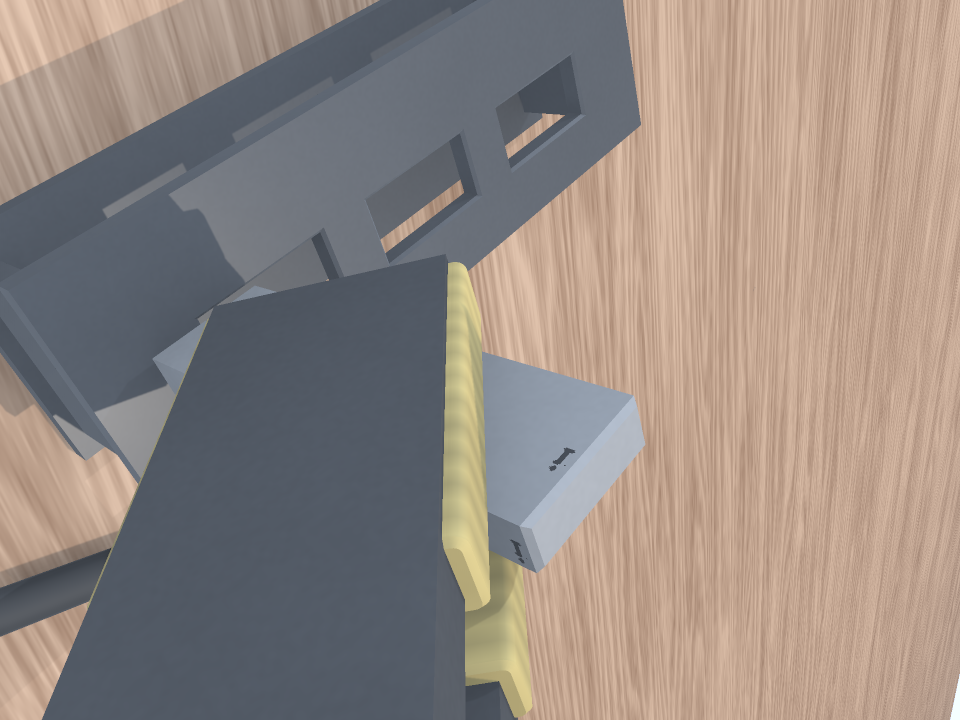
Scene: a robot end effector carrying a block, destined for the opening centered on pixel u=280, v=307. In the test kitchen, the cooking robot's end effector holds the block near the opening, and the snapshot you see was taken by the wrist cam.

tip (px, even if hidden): x=213, y=337
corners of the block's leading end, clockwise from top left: x=156, y=358, x=250, y=290, x=265, y=318, x=173, y=386
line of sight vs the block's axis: 32°
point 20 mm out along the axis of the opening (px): x=384, y=343
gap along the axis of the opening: 1.2 mm
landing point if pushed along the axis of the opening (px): x=207, y=335
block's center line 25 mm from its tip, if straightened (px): x=348, y=393
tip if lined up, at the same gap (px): x=285, y=309
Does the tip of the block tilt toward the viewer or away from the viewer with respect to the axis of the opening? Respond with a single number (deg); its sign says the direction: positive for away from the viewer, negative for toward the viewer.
+1
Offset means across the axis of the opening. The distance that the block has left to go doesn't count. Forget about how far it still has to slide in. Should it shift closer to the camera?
No
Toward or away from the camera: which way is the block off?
Toward the camera
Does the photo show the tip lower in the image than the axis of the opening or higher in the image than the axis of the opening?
lower
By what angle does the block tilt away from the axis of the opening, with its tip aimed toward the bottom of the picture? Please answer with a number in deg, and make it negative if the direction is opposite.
+1
